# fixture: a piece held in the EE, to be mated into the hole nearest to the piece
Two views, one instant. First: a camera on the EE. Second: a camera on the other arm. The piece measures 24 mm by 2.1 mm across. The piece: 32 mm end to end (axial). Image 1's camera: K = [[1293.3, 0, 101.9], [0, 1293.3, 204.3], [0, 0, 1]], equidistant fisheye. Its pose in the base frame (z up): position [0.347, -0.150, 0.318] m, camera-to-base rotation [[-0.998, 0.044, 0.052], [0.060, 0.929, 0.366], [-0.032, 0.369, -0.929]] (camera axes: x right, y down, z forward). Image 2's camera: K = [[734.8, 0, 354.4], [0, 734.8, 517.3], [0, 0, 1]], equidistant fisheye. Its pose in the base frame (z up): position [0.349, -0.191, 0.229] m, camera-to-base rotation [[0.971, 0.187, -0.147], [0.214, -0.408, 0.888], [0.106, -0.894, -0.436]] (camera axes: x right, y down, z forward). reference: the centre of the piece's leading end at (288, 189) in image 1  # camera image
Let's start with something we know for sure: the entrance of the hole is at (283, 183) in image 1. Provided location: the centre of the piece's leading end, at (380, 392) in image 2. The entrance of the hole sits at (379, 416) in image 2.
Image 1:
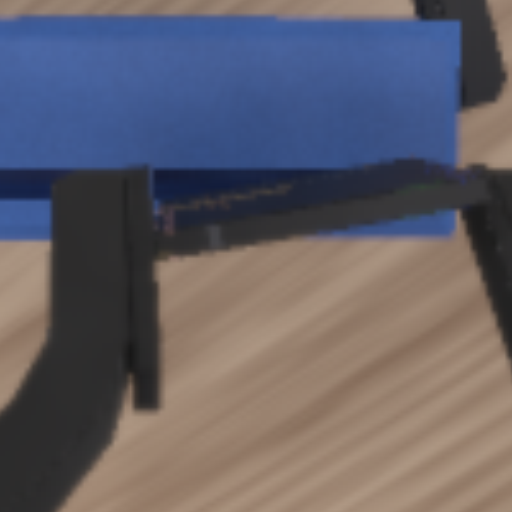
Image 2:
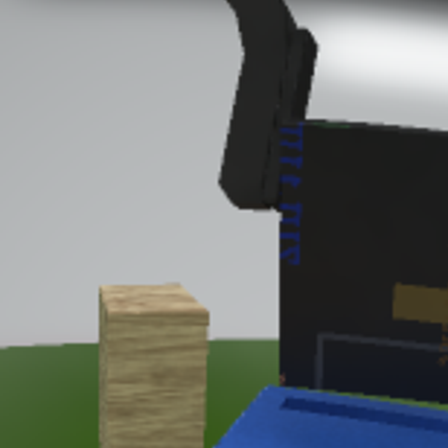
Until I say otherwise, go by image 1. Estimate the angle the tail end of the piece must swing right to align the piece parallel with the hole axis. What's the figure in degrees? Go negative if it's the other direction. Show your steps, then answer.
Leading end at (288, 189)
30 mm back along its center line: (320, 215)
If it were straight, that would be at (351, 250)
The difference has a component of 31.4 px left
At about 13.79 px/mm, that's 31.4 / 13.79 = 2.3 mm
Its tail end leans asin(2.3 / 30) = 4° that way, so its leading end points right
=> 4
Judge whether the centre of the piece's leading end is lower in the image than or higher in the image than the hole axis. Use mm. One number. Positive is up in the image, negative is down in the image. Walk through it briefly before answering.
Leading end at (288, 189), hole at (283, 183)
Gap along the axis ≈ 3.2 mm
Pushed straight in, it lands at (283, 184)
Its miss has a component of 1.0 px down in the image
Scale that way ≈ 10.3 px/mm
Offset = 1.0 / 10.3 = 0.1 mm
=> -0.1
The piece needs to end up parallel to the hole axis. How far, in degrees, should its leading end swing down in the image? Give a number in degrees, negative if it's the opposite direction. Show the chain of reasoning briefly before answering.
Leading end at (288, 189)
30 mm back along its center line: (320, 215)
If it were straight, that would be at (351, 250)
The difference has a component of 34.3 px up in the image
At about 13.9 px/mm, that's 34.3 / 13.9 = 2.5 mm
Its tail end leans asin(2.5 / 30) = 5° that way, so its leading end points down in the image
=> -5
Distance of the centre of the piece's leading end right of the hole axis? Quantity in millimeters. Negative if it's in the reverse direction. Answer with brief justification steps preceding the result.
Leading end at (288, 189), hole at (283, 183)
Gap along the axis ≈ 3.2 mm
Pushed straight in, it lands at (283, 184)
Its miss has a component of 0.0 px right
Scale that way ≈ 10.26 px/mm
Offset = 0.0 / 10.26 = 0.0 mm
=> 0.0
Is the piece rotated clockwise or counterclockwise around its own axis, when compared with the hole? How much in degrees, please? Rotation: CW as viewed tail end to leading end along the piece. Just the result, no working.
Counterclockwise, 10°
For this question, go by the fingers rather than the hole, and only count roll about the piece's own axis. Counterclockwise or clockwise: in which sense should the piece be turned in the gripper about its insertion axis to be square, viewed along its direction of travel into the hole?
Clockwise
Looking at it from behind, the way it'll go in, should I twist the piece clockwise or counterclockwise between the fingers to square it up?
clockwise
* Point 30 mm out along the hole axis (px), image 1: (342, 241)
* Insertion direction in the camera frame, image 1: [-0.01, -0.16, 0.99]
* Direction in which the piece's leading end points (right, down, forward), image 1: [0.07, -0.07, 0.99]
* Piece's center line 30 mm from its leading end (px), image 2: (402, 146)
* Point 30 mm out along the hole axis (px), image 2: (385, 169)
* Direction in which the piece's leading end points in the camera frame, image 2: [-0.06, 0.73, 0.69]
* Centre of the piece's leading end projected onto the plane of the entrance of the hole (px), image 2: (379, 415)
